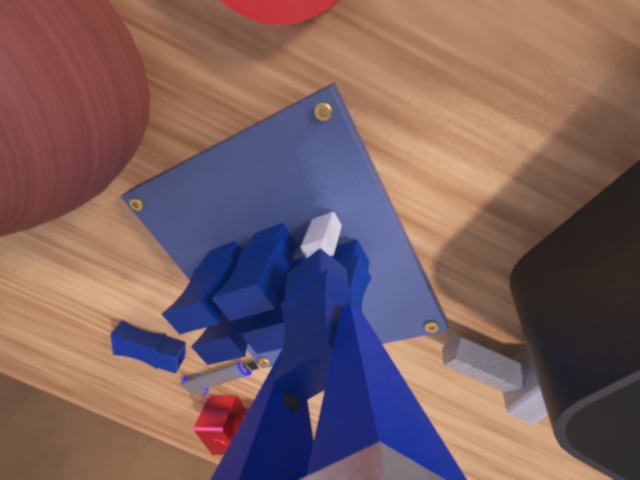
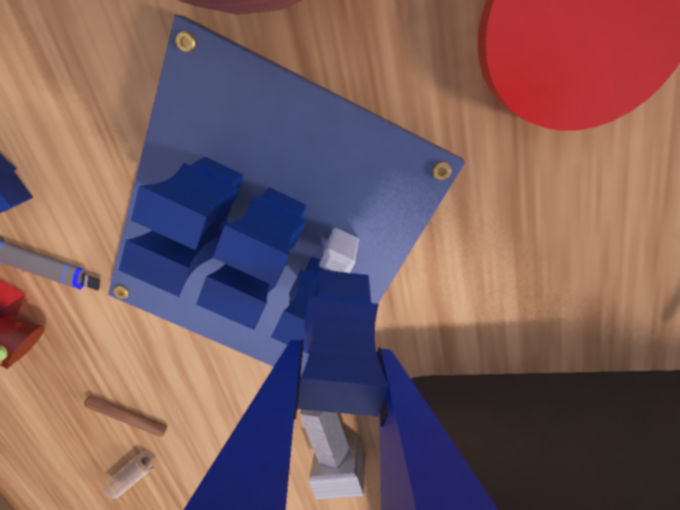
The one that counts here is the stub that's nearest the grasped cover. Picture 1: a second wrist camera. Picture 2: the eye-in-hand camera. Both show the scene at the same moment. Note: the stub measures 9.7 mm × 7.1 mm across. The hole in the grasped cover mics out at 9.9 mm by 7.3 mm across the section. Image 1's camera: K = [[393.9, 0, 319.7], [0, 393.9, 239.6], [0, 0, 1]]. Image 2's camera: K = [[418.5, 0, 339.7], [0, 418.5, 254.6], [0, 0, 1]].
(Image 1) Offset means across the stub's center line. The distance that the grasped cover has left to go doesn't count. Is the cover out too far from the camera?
No
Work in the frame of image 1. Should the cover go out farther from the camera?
Yes
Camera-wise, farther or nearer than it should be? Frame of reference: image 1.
Nearer
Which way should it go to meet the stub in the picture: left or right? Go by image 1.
Left
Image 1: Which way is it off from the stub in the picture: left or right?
Right
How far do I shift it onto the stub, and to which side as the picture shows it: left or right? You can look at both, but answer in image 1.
2.1 mm to the left
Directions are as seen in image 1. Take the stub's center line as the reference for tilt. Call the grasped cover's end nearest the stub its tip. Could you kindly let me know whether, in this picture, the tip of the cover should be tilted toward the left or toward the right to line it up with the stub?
The tip should be tilted toward the right.
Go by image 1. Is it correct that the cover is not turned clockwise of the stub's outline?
Yes
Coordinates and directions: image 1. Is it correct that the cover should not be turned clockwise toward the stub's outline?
No
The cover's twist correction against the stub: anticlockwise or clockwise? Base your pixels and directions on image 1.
The twist correction is clockwise.
